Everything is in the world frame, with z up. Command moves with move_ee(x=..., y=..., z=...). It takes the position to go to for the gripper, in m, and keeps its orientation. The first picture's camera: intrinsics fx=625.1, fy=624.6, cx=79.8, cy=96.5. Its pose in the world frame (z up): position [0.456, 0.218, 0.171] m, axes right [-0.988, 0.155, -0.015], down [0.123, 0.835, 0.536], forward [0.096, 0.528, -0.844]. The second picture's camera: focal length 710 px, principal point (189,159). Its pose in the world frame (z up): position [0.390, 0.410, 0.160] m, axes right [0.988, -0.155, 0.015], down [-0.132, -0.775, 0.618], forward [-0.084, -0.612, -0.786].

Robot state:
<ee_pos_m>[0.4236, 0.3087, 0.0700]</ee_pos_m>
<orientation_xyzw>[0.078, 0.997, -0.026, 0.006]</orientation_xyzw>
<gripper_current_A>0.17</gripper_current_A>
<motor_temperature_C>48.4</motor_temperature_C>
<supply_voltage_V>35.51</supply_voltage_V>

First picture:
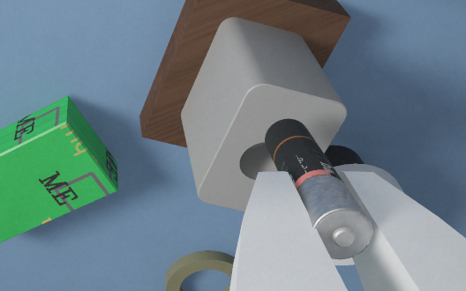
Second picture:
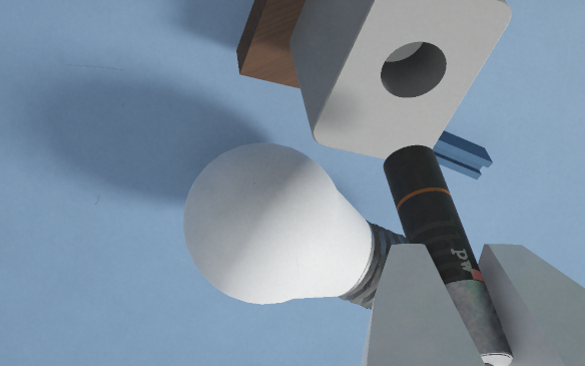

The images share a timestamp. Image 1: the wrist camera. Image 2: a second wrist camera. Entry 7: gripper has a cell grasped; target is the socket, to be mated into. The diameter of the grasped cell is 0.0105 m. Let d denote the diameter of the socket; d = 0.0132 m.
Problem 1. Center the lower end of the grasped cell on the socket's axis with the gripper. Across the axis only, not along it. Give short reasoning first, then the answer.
Now at [0.4236, 0.3087, 0.0700]
Move by [0.0031, 0.0148, 0.0000]
x: 0.4236 + 0.0031 = 0.4267
y: 0.3087 + 0.0148 = 0.3235
z: 0.0700 + 0.0000 = 0.0700
Answer: move_ee(x=0.4267, y=0.3235, z=0.0700)
